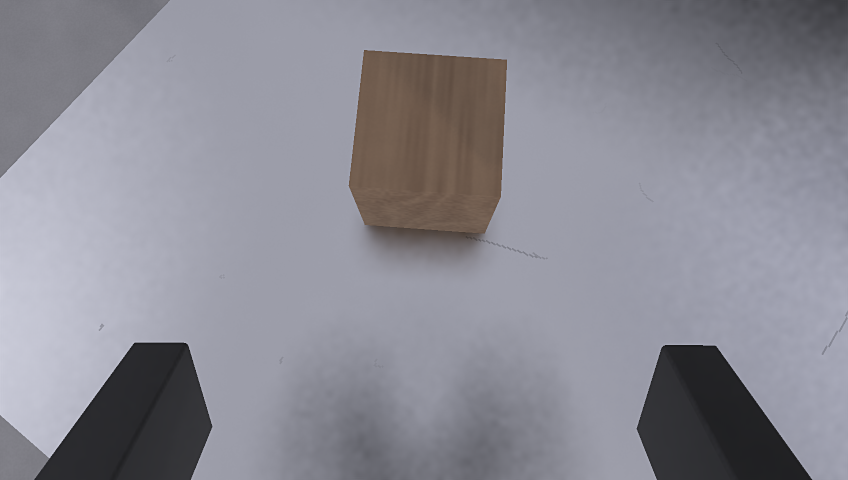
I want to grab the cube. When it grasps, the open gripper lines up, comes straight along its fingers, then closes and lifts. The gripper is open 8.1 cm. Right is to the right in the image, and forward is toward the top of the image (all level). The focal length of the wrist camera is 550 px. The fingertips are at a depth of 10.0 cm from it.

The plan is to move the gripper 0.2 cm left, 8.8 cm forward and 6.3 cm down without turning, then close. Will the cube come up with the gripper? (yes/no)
yes

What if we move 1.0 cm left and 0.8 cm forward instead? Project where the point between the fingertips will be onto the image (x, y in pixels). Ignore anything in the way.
[368, 341]

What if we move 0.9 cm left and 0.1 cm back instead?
[371, 396]

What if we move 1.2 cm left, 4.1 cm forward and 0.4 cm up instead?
[361, 166]

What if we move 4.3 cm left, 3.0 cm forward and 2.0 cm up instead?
[153, 199]

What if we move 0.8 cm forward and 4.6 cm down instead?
[424, 351]

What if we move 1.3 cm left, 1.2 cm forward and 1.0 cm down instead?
[361, 324]

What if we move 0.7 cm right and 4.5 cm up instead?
[488, 404]

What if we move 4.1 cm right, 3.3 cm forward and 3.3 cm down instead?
[585, 247]
